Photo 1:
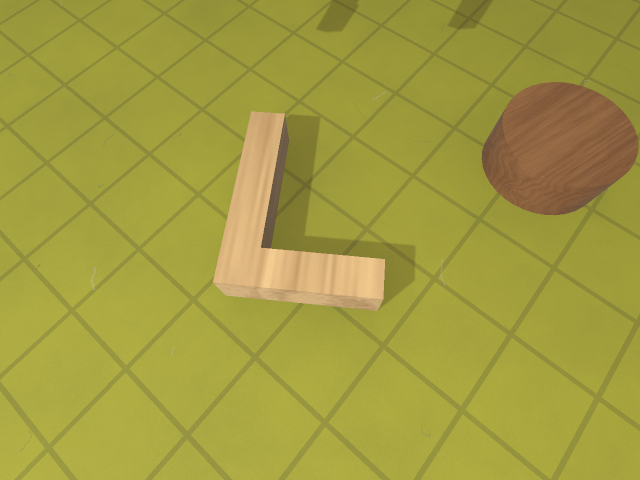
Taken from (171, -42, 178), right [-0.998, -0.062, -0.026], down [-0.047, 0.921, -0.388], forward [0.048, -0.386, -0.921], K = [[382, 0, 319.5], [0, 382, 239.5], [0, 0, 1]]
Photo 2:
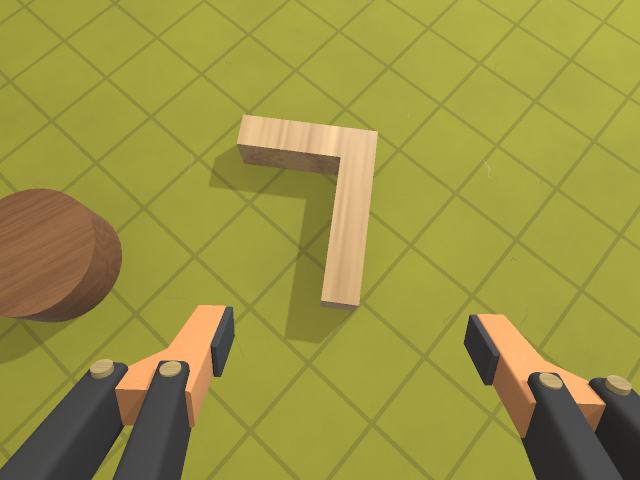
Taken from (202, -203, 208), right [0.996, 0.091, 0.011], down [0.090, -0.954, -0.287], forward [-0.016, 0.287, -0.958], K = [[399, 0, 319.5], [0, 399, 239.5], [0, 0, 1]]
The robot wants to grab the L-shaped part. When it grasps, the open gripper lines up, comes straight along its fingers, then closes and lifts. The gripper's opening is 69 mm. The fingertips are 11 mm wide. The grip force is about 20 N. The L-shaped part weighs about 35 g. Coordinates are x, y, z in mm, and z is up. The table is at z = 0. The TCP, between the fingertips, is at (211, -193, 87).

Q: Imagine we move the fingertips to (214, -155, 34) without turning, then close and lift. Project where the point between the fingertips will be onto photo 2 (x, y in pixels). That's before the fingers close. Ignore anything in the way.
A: (353, 251)

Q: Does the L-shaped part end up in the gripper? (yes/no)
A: no
